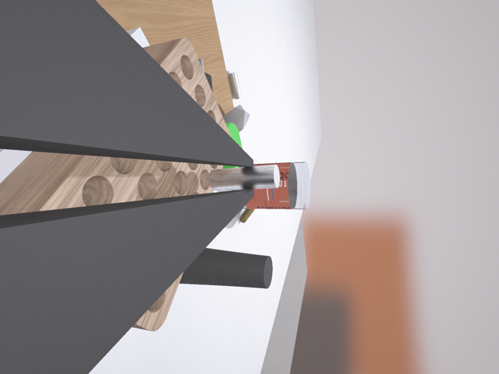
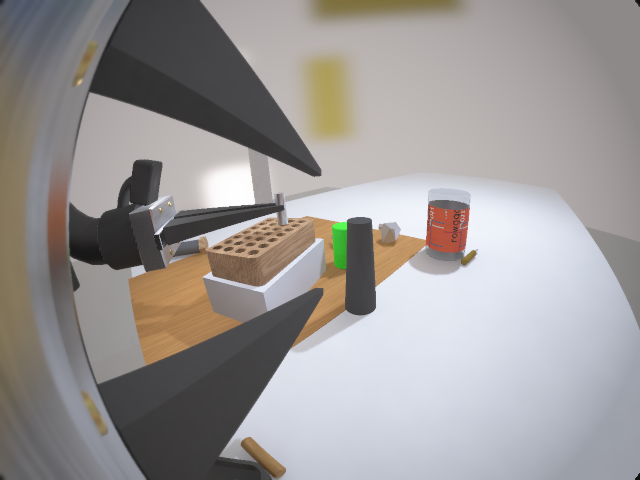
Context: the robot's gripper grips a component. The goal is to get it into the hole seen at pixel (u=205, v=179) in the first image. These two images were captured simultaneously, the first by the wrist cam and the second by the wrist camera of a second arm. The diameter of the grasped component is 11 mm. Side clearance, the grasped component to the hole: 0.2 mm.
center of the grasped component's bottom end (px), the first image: (214, 180)
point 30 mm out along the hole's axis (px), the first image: (257, 178)
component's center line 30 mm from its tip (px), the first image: (270, 176)
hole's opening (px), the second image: (288, 229)
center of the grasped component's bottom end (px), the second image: (283, 223)
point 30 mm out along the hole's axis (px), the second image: (285, 203)
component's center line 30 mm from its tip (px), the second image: (279, 196)
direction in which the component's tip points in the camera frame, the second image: [0.09, 0.94, 0.32]
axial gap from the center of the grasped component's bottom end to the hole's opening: 8 mm
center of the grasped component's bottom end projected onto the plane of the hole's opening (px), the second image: (283, 230)
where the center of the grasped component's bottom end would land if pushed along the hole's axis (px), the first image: (200, 180)
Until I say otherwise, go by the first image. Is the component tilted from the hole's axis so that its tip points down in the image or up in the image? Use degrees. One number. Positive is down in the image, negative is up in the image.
2
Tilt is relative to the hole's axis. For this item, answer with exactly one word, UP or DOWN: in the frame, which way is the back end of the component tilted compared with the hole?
UP
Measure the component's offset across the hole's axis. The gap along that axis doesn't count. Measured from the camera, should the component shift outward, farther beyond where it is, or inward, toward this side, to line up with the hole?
Outward
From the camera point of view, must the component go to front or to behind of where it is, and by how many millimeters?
To behind, 6 mm
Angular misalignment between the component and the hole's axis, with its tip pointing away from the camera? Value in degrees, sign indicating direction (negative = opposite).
0
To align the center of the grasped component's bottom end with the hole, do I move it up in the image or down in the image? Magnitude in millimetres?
0 mm
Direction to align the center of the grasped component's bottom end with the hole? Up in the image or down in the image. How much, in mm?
0 mm
